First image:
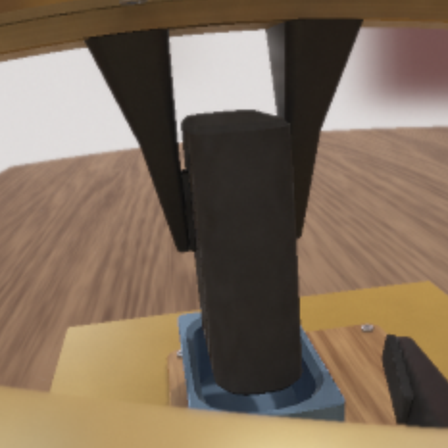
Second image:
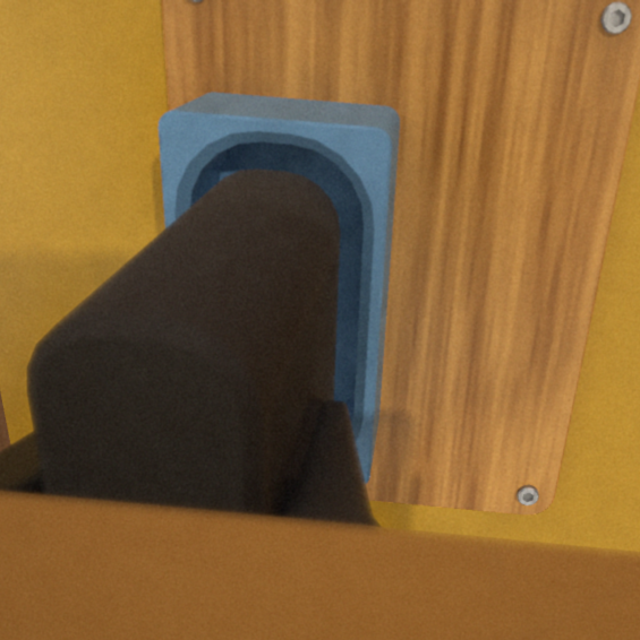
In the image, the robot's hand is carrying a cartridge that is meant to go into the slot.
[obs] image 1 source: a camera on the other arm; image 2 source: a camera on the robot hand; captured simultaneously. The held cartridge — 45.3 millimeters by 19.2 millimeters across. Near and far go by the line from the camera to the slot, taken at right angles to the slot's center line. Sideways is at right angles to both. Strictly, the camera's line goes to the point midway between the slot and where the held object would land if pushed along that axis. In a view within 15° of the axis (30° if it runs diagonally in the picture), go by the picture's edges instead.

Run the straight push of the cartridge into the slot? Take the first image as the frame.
Yes. It's lined up and straight, so guide it straight in.
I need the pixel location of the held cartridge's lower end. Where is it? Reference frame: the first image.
(247, 349)
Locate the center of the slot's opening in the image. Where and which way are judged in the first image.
(248, 351)
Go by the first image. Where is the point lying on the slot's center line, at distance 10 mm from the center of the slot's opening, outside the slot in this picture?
(244, 313)
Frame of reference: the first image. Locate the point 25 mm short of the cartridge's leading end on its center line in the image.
(239, 249)
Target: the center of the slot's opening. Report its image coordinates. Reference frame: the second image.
(274, 321)
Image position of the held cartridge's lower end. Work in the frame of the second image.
(274, 322)
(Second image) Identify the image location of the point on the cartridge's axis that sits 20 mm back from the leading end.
(243, 382)
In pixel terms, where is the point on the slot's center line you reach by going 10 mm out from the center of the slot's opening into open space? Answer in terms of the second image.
(260, 348)
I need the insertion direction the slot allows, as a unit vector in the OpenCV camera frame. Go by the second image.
[0.07, -0.48, 0.88]
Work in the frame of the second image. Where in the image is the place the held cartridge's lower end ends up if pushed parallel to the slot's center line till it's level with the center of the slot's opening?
(274, 321)
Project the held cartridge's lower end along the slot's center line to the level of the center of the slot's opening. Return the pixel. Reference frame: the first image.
(248, 351)
